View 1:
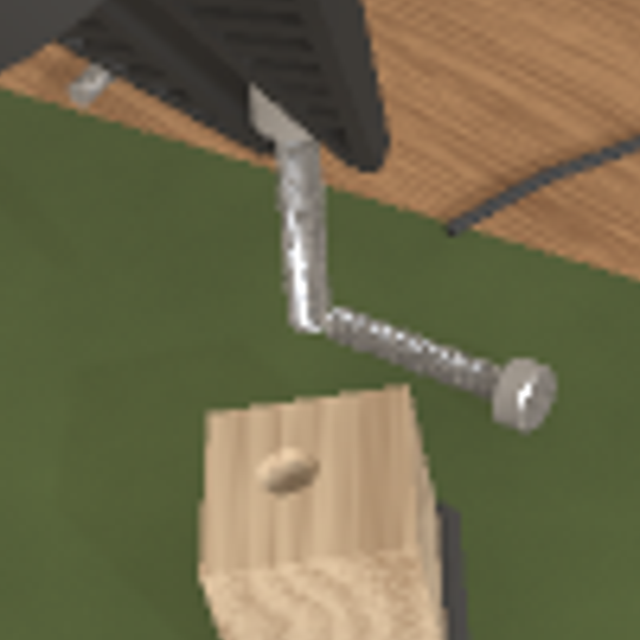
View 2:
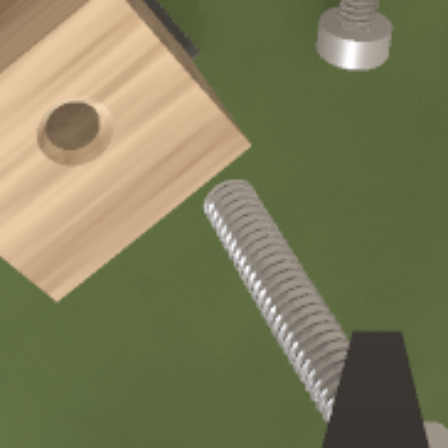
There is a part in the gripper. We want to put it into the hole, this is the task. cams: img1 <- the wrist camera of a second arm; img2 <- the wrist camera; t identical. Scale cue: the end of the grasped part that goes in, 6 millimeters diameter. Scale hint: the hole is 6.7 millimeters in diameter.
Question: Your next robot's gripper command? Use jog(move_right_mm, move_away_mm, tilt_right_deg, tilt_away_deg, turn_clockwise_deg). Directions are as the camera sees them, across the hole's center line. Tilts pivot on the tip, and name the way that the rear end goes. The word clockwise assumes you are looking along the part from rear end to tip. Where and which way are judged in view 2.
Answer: jog(-11.7, -4.2, 1, -8, 0)
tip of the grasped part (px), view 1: (309, 320)
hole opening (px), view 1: (287, 471)
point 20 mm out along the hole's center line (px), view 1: (257, 367)
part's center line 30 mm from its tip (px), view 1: (298, 151)
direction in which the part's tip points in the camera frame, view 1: [-0.06, 0.73, 0.68]
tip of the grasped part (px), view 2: (227, 198)
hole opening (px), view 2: (75, 132)
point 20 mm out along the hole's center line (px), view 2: (120, 231)
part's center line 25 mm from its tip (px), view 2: (333, 373)
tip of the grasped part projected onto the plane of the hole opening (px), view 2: (174, 113)
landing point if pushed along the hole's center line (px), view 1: (333, 416)
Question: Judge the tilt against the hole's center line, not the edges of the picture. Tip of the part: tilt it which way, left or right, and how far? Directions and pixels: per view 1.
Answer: 7° to the right
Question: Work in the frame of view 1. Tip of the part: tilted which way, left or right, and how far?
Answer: 7° to the left
